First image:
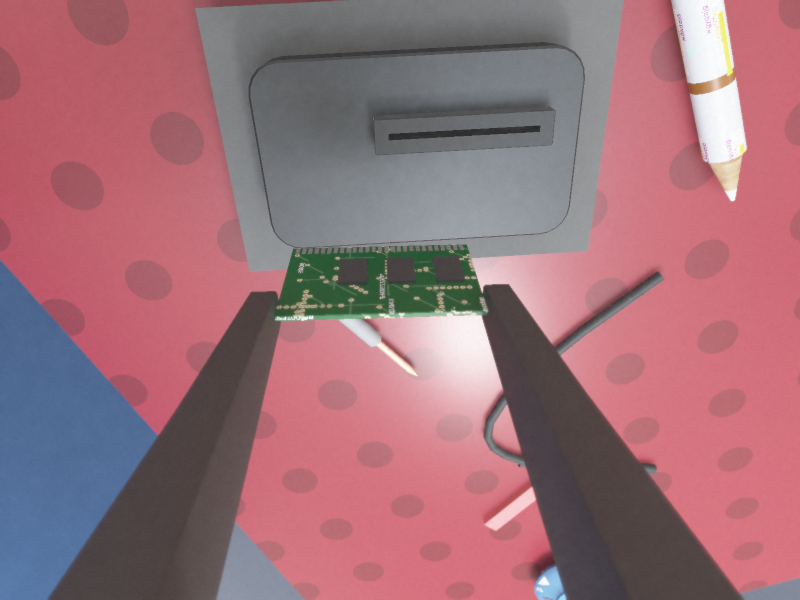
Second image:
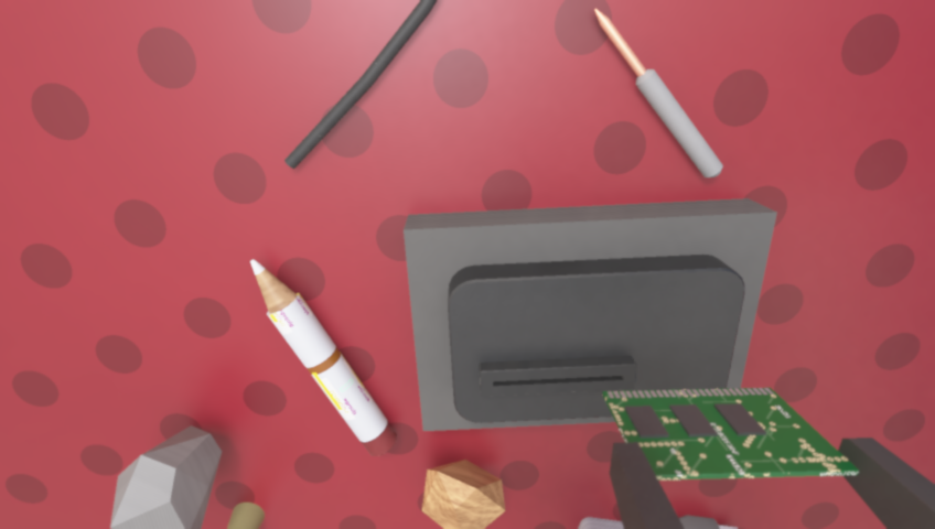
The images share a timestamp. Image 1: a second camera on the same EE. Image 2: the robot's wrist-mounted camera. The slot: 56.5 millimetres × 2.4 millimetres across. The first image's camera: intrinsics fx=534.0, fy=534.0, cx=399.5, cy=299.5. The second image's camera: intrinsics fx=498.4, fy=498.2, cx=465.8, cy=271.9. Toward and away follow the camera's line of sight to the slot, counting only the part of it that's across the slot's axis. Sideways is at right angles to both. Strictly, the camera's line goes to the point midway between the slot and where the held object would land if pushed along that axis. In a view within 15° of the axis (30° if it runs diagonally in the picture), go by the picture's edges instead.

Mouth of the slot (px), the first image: (464, 132)
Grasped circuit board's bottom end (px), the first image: (380, 248)
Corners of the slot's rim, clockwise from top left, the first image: (388, 133), (540, 125), (539, 131), (388, 140)
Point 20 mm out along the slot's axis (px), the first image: (473, 146)
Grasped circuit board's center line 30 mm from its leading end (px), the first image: (381, 298)
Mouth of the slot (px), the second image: (558, 380)
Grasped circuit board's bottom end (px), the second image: (686, 391)
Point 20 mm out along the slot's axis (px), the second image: (567, 410)
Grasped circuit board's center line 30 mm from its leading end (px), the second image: (734, 453)
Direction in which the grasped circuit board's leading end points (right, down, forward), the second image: [-0.02, -0.34, 0.94]
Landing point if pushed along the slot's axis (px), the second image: (641, 326)
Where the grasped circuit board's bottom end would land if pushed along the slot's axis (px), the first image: (378, 202)
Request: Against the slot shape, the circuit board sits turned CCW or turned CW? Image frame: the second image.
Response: CW
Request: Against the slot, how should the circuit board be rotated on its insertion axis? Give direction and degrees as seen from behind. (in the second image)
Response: Anticlockwise 2°
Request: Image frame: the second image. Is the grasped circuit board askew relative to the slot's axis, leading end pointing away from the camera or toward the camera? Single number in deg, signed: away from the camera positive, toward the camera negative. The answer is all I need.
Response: 3
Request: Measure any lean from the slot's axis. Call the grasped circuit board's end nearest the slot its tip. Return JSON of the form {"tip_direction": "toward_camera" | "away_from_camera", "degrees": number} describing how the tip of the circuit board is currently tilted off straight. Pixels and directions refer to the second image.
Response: {"tip_direction": "away_from_camera", "degrees": 3}
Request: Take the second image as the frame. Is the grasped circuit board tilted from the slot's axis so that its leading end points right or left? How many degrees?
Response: Left, 2 degrees
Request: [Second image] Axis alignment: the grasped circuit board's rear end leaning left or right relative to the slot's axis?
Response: Right
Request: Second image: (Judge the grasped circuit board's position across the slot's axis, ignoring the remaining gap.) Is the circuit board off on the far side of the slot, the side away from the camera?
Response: No
